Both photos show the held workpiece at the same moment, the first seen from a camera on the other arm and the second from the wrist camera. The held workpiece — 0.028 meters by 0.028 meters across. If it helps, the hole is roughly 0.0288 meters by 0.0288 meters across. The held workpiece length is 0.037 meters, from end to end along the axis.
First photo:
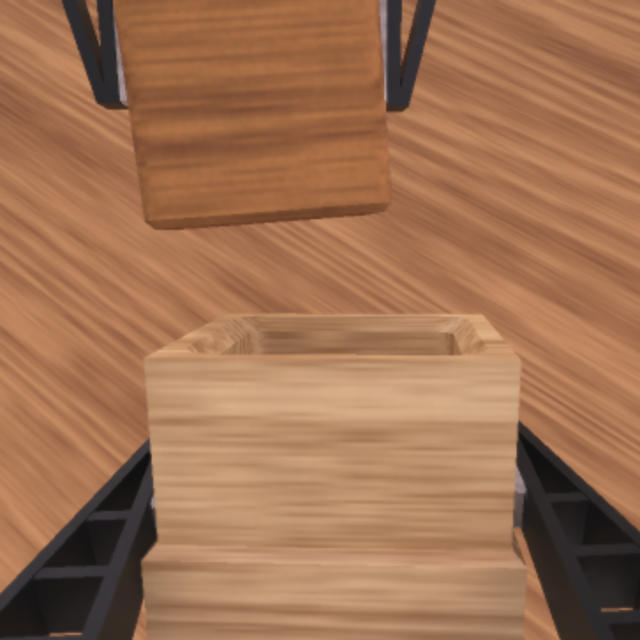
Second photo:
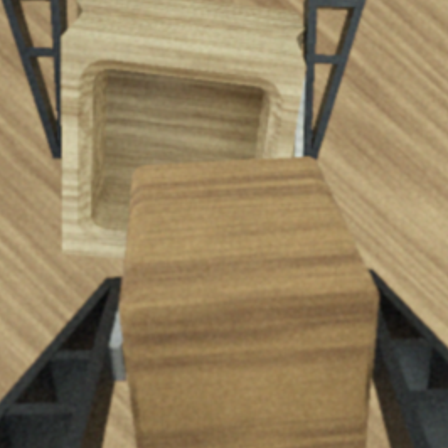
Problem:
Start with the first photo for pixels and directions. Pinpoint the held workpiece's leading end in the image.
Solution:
(272, 221)
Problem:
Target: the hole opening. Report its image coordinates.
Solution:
(343, 331)
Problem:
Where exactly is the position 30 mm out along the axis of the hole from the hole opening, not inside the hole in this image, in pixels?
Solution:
(341, 68)
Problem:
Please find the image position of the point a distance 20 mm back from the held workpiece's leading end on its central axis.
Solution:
(255, 51)
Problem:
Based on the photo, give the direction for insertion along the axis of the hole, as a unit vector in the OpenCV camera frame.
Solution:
[0.00, 0.97, 0.26]
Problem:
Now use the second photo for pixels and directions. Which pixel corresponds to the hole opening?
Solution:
(176, 165)
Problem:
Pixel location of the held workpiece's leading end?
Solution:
(229, 241)
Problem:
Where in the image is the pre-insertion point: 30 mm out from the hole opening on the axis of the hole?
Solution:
(163, 251)
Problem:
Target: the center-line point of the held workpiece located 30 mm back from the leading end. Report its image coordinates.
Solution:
(247, 357)
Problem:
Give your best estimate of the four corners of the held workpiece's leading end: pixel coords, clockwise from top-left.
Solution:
(137, 168), (313, 159), (309, 304), (153, 315)
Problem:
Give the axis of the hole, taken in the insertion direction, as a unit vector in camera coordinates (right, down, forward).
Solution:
[-0.04, -0.50, 0.87]
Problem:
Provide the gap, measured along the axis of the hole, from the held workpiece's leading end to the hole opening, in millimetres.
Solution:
13.2 mm
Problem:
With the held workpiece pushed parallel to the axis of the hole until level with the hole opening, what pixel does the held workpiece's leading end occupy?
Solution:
(229, 205)
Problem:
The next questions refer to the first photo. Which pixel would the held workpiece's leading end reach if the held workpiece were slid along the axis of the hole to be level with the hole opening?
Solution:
(276, 324)
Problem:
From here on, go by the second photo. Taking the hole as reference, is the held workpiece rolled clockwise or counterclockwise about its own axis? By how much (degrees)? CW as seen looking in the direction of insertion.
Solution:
counterclockwise, 8 degrees
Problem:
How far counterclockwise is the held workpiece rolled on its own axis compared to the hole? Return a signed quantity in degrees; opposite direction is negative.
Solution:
8
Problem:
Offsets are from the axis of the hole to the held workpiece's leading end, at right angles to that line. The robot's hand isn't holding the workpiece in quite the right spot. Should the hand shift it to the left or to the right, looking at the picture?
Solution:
It should shift it to the left.
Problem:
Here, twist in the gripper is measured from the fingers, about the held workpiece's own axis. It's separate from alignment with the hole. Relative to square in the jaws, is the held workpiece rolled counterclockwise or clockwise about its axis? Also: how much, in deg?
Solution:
0 degrees
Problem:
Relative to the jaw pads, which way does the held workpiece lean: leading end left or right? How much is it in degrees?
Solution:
left, 4 degrees
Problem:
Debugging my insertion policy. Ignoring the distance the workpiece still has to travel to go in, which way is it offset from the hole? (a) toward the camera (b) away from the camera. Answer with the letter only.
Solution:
b
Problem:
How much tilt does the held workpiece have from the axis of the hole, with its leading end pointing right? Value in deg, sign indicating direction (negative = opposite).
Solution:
-4
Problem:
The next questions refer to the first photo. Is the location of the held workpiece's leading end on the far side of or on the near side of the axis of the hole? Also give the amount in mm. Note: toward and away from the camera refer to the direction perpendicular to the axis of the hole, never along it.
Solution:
far side, 7.5 mm
